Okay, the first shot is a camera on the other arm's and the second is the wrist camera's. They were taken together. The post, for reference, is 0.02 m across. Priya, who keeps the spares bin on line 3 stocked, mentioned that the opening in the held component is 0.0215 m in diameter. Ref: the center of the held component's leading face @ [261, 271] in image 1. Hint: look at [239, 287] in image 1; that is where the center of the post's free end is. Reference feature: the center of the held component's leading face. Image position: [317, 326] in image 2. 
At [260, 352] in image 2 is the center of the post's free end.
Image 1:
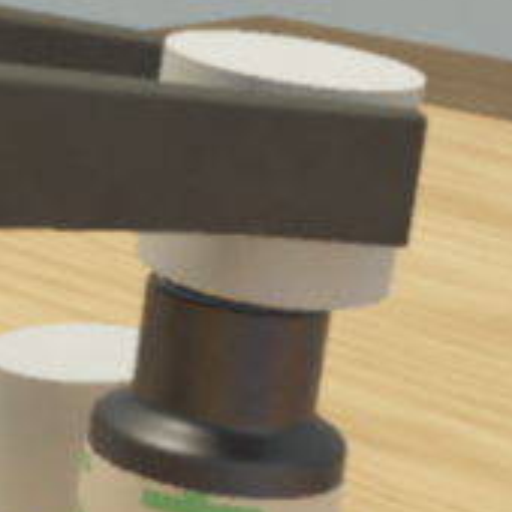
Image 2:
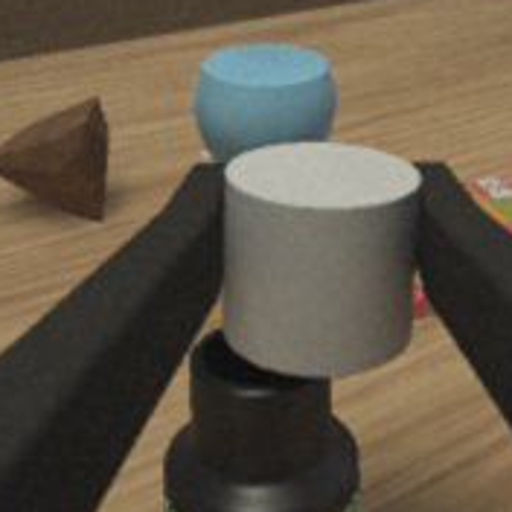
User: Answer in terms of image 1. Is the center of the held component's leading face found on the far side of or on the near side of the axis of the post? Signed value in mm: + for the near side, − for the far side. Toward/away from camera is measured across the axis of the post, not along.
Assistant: +7.7
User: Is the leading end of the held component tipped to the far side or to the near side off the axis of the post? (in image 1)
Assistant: Far side
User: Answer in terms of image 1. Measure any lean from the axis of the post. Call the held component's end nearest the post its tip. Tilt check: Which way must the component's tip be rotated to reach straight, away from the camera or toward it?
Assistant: The tip must be rotated 2° toward the camera.
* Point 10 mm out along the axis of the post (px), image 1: [253, 195]
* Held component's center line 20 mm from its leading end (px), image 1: [291, 81]
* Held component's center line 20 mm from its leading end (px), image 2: [322, 188]
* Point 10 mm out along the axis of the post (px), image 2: [259, 284]
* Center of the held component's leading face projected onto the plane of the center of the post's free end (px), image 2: [317, 351]
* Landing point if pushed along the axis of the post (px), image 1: [256, 306]
